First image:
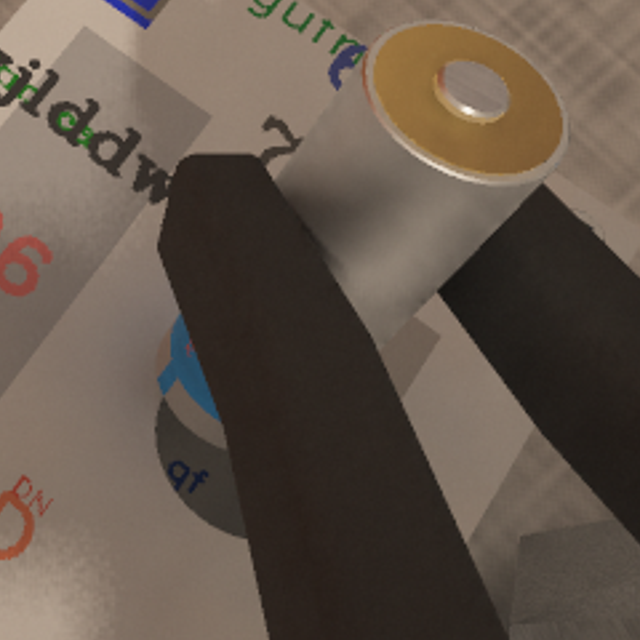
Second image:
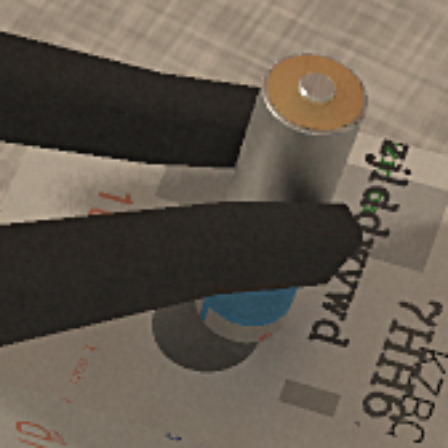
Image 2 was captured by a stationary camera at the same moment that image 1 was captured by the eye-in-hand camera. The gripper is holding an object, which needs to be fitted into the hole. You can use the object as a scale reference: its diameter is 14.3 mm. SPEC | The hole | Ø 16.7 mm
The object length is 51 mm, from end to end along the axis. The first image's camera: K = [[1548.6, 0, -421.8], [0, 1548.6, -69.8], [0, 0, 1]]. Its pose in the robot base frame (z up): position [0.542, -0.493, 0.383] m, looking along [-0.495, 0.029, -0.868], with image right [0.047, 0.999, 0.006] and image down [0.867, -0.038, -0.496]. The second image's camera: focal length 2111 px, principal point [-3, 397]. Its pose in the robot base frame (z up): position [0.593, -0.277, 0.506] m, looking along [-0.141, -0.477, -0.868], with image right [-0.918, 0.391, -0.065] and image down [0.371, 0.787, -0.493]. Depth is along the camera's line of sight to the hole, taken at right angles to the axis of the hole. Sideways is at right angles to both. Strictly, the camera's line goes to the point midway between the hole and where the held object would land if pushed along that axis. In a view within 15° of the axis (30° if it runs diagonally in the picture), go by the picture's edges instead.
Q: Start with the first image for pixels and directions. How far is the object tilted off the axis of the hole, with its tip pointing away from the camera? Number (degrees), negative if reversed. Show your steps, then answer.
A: Tip at [230, 383]
50 mm back along its center line: [467, 96]
If it were straight, that would be at [499, 207]
The difference has a component of 55.7 px away from the camera
At about 12.28 px/mm, that's 55.7 / 12.28 = 4.5 mm
Its tail end leans asin(4.5 / 50) = 5° that way, so its tip points towards the camera
Answer: -5
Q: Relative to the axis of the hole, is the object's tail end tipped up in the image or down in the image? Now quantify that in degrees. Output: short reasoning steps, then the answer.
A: Tip at [230, 383]
50 mm back along its center line: [467, 96]
If it were straight, that would be at [499, 207]
The difference has a component of 114.8 px up in the image
At about 15.6 px/mm, that's 114.8 / 15.6 = 7.4 mm
Its tail end leans asin(7.4 / 50) = 9° that way, so its tip points down in the image
Answer: up, 9°
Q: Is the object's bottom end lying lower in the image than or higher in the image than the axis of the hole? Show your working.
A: Tip at [230, 383], hole at [243, 448]
Gap along the axis ≈ 1.3 mm
Pushed straight in, it lands at [225, 386]
Its miss has a component of 62.7 px up in the image
Scale that way ≈ 11.54 px/mm
Offset = 62.7 / 11.54 = 5.4 mm
Answer: higher
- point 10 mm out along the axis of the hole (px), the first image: [285, 425]
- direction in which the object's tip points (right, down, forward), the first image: [-0.02, 0.64, 0.77]
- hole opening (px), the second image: [206, 325]
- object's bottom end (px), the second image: [240, 305]
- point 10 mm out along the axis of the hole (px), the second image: [208, 290]
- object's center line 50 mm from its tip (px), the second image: [315, 91]
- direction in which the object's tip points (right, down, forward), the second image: [-0.10, 0.53, 0.84]
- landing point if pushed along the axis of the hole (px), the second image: [240, 309]
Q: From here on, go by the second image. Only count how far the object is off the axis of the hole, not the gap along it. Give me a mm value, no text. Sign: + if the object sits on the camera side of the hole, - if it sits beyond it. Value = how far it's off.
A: -3.1
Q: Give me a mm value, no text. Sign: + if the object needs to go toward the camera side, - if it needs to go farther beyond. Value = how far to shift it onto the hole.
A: 3.1
